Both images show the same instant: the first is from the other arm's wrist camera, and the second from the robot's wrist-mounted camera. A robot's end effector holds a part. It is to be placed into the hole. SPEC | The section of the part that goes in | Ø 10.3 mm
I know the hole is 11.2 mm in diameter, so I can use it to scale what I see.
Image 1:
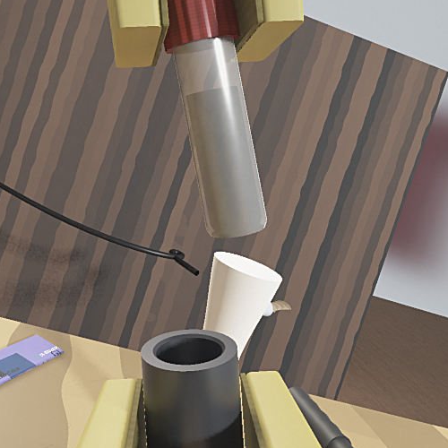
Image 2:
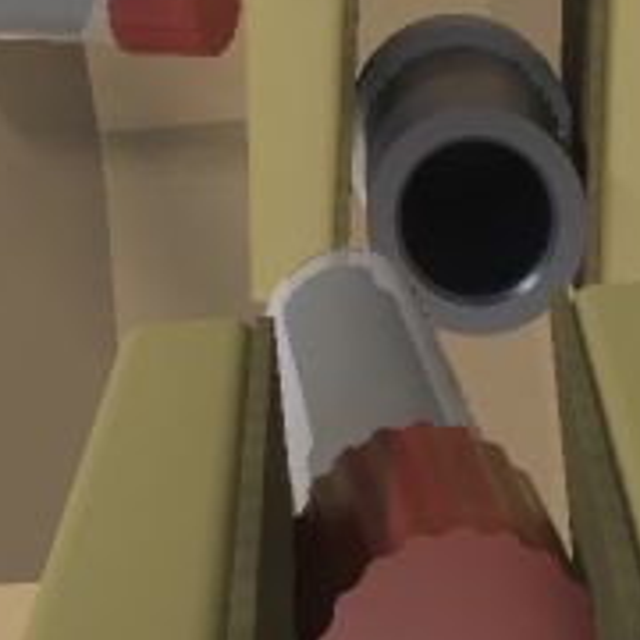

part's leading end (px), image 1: (237, 230)
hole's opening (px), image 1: (188, 348)
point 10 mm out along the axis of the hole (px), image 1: (184, 288)
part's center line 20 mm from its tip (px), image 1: (215, 114)
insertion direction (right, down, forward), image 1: [0.07, 1.00, 0.00]
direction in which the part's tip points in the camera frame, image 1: [0.18, 0.98, 0.01]
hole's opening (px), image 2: (476, 220)
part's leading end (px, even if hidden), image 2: (343, 327)
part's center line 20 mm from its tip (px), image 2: (386, 459)
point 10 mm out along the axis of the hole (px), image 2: (485, 265)
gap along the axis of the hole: 18.9 mm
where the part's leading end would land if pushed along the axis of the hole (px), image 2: (344, 234)
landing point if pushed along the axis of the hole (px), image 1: (244, 341)
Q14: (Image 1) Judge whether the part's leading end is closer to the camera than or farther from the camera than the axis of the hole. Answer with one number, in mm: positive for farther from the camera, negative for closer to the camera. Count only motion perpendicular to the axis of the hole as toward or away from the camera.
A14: 2.0
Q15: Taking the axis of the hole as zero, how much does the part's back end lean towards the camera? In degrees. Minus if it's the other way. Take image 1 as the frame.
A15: 1.2
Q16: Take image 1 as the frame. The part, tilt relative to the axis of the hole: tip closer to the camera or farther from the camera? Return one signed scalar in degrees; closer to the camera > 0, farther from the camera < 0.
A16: -1.2
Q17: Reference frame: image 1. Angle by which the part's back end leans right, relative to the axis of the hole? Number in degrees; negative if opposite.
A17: -6.8
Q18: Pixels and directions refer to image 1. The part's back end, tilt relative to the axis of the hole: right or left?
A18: left
